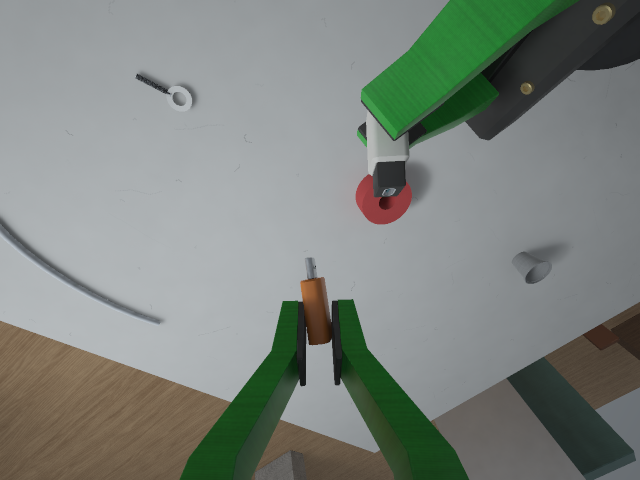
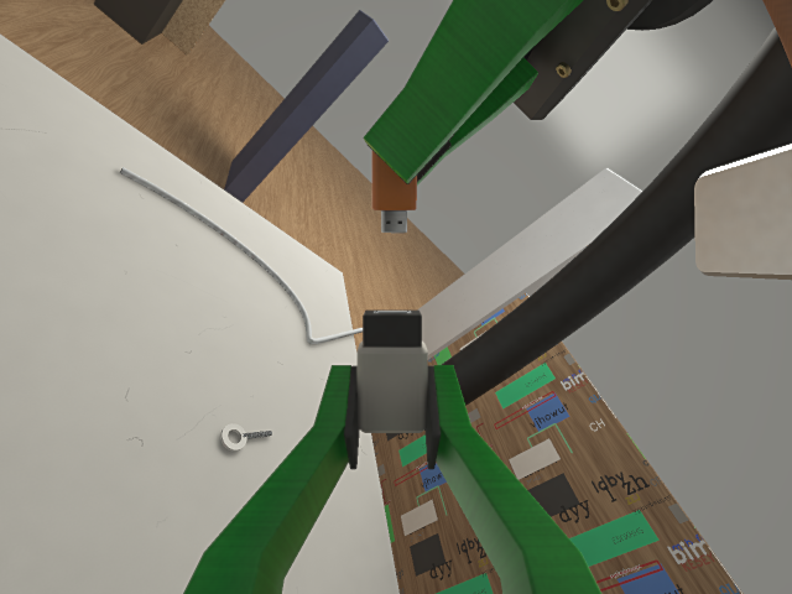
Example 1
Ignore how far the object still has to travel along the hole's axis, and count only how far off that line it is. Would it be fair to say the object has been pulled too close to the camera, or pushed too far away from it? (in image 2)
pushed

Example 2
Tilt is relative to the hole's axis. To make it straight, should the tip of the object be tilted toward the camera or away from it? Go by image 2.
The tip should be tilted 7° toward the camera.

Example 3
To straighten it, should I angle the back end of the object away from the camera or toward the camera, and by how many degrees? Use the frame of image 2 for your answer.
Away from the camera, 7 degrees
